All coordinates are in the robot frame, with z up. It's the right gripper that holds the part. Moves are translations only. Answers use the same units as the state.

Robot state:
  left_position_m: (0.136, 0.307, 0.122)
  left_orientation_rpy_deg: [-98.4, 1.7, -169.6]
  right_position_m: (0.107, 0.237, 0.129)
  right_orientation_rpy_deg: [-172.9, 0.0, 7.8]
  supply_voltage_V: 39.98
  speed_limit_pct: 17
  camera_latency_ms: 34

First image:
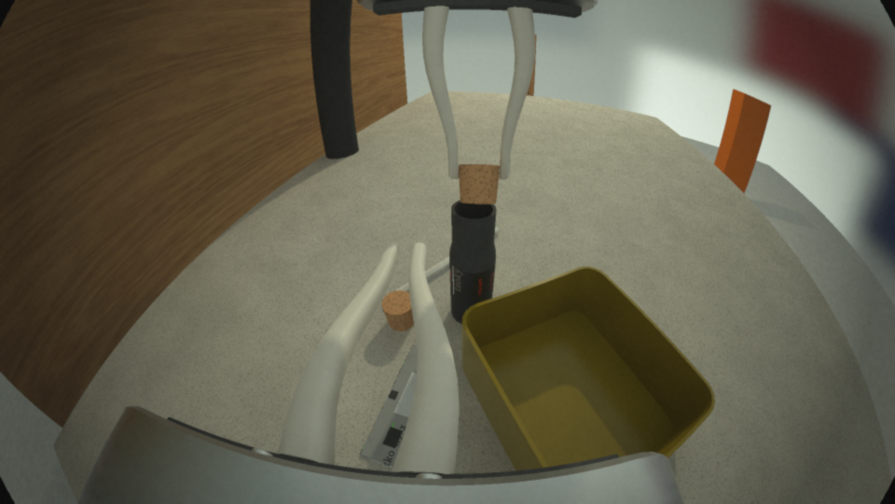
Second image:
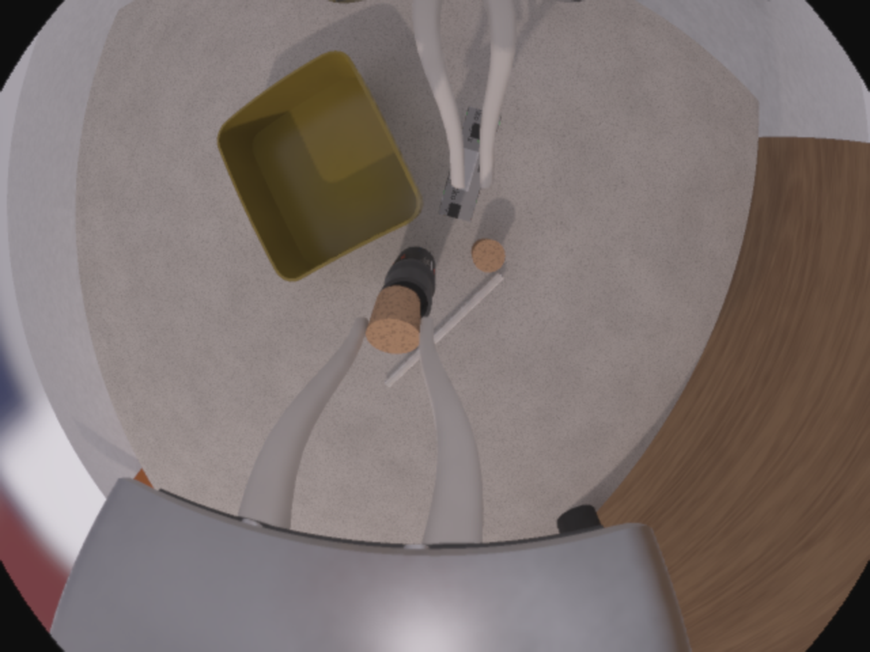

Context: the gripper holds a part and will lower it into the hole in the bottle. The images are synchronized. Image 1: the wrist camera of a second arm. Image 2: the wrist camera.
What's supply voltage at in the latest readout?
39.98 V
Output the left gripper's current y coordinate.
0.307
